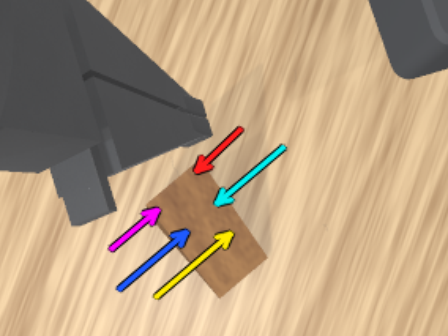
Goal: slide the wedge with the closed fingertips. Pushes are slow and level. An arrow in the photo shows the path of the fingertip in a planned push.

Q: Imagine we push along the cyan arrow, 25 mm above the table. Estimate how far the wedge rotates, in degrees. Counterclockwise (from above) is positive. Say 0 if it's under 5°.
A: 0
